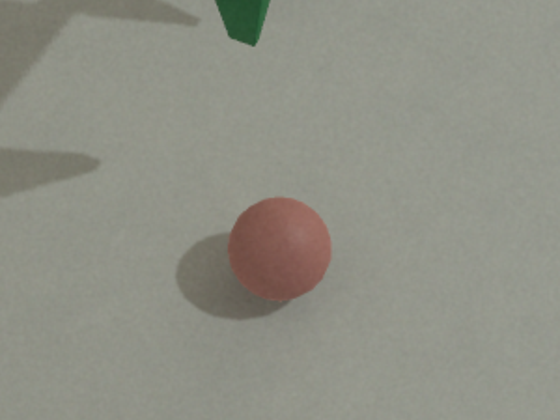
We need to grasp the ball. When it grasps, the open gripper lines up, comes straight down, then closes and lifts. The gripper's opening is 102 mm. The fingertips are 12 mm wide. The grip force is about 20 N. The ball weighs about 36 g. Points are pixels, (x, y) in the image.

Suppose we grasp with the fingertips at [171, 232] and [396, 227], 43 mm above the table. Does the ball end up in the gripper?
No.
